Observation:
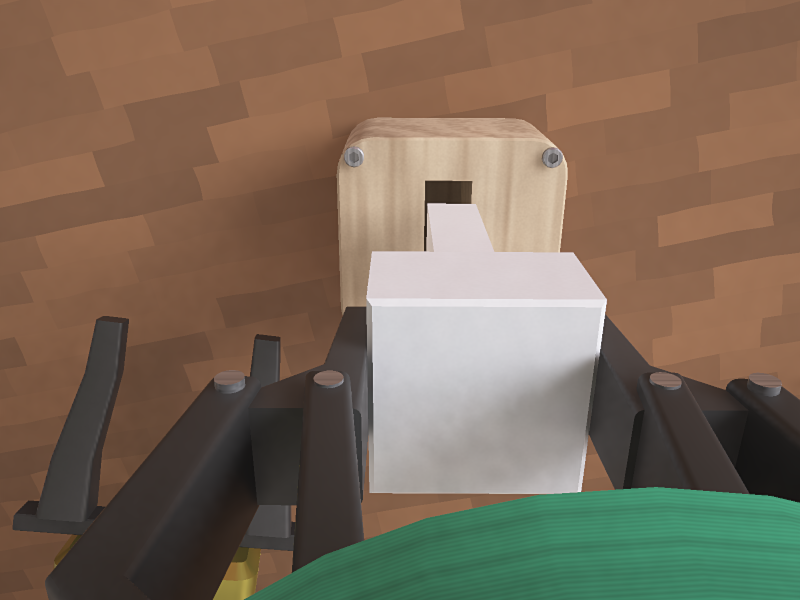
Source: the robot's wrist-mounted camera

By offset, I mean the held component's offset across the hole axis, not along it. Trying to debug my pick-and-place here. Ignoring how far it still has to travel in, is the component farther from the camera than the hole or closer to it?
Farther

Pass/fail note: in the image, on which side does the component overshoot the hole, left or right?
Left

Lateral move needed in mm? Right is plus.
0.7 mm
